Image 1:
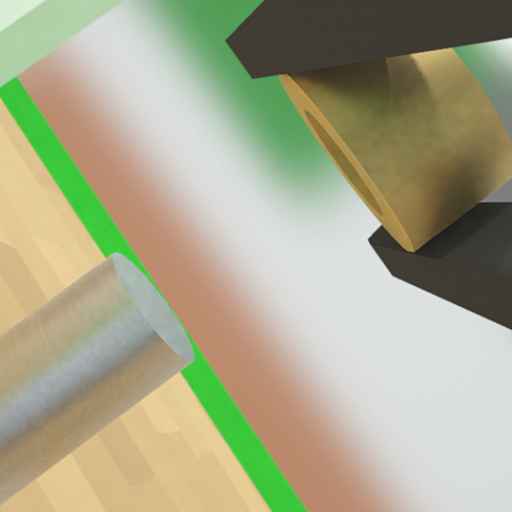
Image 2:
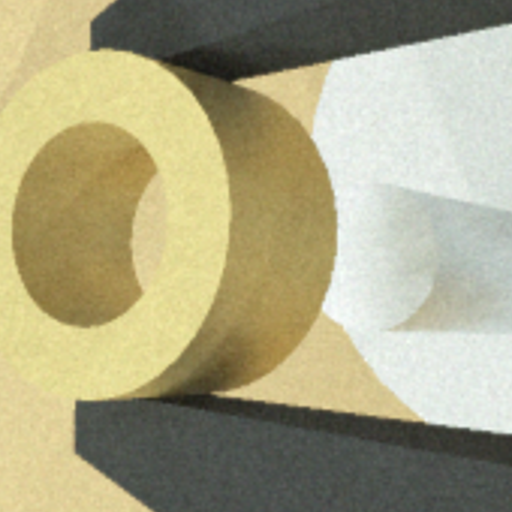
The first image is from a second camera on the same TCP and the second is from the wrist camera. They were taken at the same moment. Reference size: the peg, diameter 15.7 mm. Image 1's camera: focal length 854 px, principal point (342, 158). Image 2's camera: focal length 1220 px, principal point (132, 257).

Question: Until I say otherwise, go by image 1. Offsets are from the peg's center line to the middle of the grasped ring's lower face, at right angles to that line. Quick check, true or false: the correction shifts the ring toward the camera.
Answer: True

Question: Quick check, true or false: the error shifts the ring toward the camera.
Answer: False

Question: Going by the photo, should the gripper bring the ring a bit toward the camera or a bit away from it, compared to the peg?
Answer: A bit toward the camera, 1 mm.
